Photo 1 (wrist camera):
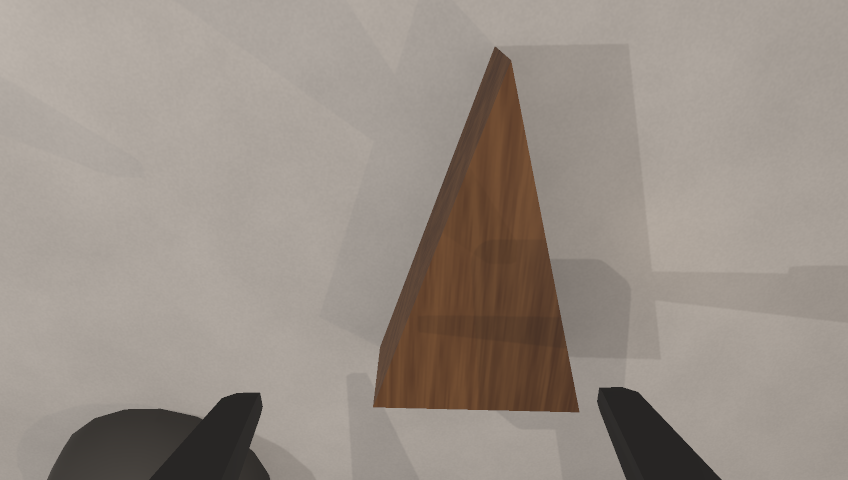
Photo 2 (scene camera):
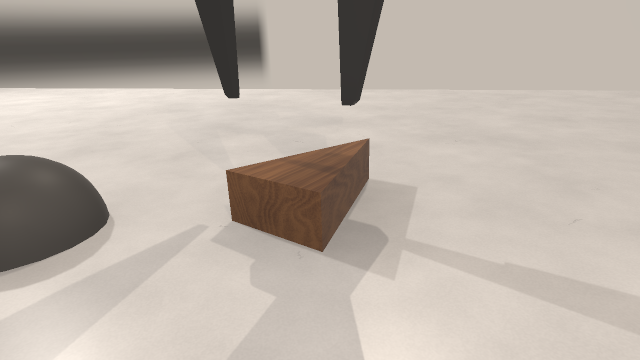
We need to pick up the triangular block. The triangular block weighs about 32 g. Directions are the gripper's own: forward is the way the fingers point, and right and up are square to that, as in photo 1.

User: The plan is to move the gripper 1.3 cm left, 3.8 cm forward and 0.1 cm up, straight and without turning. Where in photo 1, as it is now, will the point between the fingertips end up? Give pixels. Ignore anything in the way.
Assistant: (374, 287)

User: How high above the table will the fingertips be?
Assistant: 1.4 cm

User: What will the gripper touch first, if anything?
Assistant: The triangular block

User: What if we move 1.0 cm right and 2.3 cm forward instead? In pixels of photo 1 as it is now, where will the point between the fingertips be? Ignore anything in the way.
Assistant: (472, 324)

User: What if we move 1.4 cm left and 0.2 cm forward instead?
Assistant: (352, 390)

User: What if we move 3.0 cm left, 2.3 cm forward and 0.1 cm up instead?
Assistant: (289, 323)
